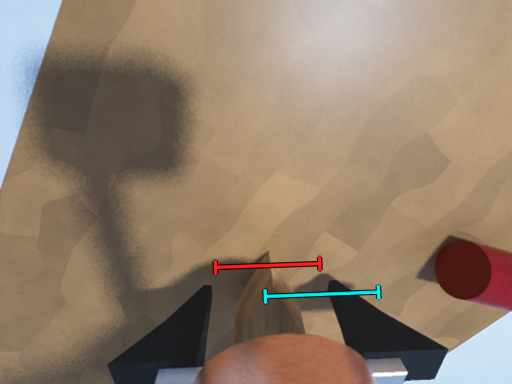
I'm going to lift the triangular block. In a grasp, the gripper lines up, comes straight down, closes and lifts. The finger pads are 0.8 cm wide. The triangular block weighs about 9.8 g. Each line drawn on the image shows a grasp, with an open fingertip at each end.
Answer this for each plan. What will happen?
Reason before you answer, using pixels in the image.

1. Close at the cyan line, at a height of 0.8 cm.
Open fingertips: [265, 296] and [378, 292]
Way in: a finger hits the triangular block at [262, 327].
Answer: A finger hits the triangular block on the way in.
